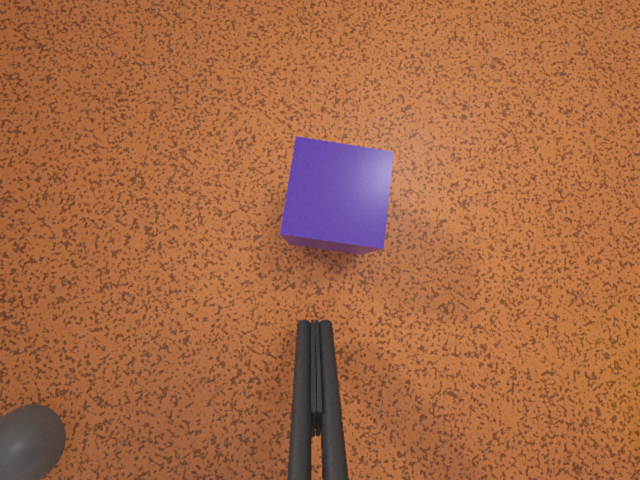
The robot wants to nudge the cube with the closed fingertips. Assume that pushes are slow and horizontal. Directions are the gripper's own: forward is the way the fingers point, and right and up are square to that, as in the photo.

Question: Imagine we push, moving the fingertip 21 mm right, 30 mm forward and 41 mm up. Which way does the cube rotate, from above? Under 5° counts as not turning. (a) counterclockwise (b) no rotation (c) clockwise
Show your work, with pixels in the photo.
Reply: The push goes from [314, 331] to [361, 218].
In the photo, it goes mostly up.
The center of mass is at [333, 205]. Projected to the push's height, it's at [331, 209].
The push's line passes right of the center of mass.
Pushing up, right of the center of mass, turns it counterclockwise.
Answer: a

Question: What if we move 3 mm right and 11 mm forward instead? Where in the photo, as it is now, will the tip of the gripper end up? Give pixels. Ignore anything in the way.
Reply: [319, 313]

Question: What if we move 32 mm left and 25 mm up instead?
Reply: [230, 286]

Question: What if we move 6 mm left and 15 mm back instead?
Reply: [298, 364]
